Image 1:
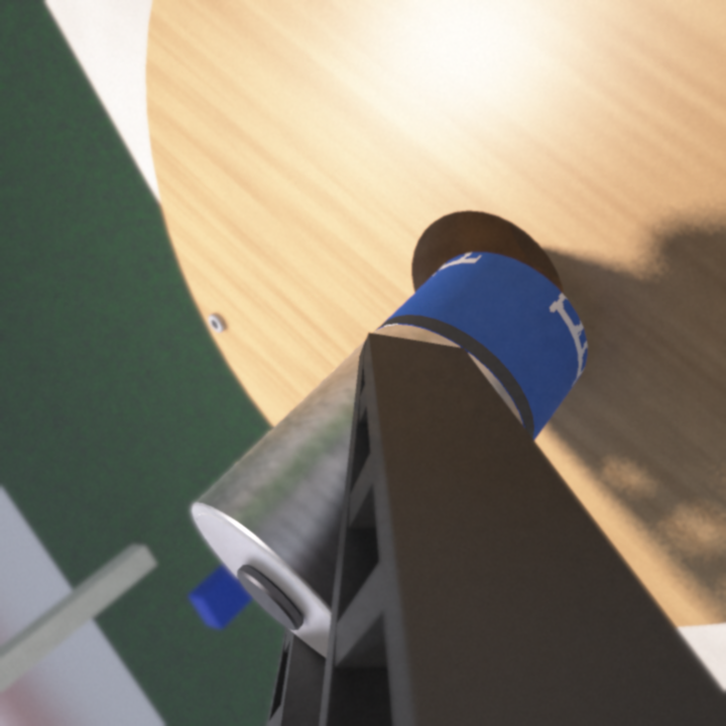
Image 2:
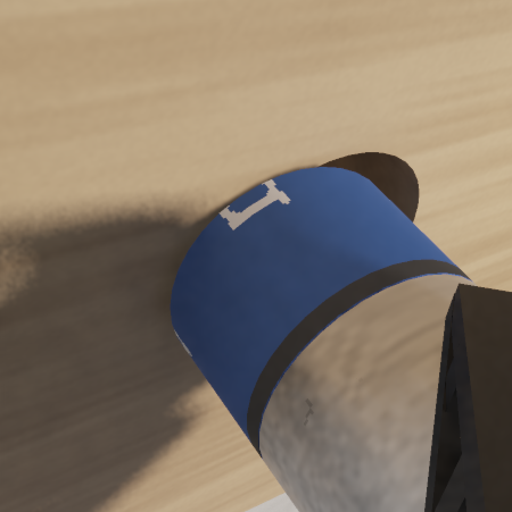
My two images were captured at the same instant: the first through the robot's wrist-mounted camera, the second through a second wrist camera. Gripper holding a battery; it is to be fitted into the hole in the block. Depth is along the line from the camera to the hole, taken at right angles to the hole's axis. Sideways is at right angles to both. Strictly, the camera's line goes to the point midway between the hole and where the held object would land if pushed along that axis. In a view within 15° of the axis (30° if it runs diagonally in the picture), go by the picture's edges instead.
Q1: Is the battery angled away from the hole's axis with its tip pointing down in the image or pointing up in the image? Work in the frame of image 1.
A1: Up
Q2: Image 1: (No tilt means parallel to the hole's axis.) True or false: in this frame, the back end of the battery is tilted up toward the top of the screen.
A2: False
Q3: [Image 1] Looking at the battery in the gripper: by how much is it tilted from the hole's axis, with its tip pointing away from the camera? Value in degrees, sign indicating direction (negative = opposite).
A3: -6.8
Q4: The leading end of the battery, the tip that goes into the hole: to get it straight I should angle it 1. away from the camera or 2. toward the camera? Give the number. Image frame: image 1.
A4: 1
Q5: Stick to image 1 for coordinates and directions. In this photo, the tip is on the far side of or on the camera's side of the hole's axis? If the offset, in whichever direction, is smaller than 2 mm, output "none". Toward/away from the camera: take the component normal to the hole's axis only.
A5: none
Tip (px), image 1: (504, 326)
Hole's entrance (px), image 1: (482, 293)
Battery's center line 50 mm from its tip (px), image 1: (273, 592)
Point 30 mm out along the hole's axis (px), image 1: (358, 400)
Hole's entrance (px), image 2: (322, 248)
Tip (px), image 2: (286, 271)
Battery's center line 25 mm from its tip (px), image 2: (425, 434)
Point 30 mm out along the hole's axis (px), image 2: (492, 452)
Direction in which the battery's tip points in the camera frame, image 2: [-0.60, -0.62, 0.50]
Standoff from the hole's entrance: 0.0018 m
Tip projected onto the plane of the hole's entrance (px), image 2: (277, 259)
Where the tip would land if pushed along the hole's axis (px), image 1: (510, 321)
